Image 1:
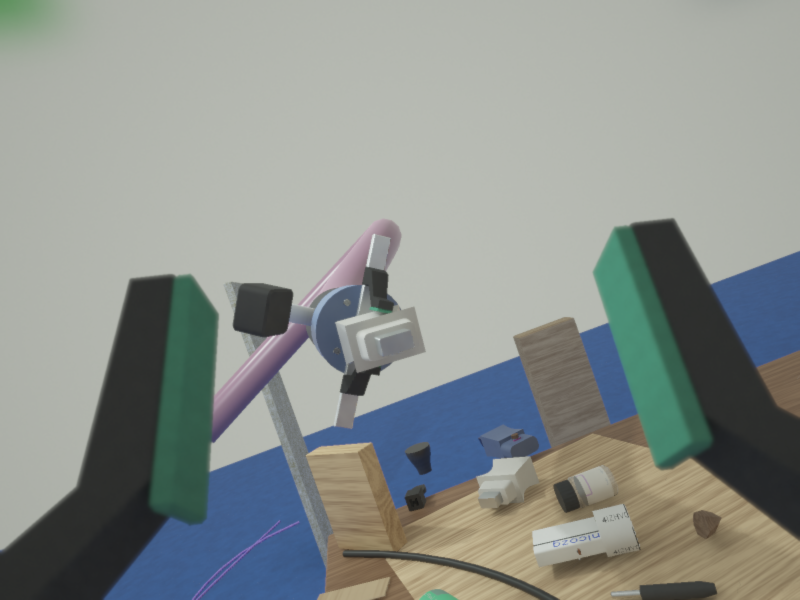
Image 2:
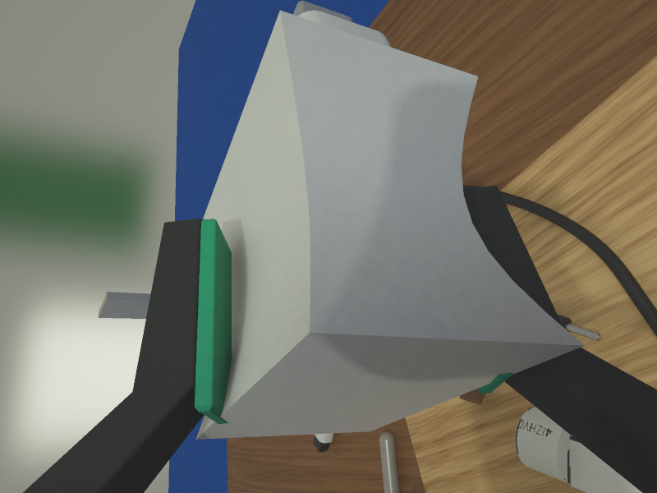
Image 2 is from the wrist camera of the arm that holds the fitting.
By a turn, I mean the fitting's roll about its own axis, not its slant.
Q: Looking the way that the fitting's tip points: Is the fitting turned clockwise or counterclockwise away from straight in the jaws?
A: clockwise
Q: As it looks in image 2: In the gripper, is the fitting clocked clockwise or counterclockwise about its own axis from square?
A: clockwise
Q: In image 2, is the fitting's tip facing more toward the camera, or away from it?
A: away
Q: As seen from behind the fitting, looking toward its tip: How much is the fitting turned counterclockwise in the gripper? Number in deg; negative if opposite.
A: -26.5
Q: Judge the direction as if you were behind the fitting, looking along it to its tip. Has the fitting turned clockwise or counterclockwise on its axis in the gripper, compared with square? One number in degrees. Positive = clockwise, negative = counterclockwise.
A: 26.5
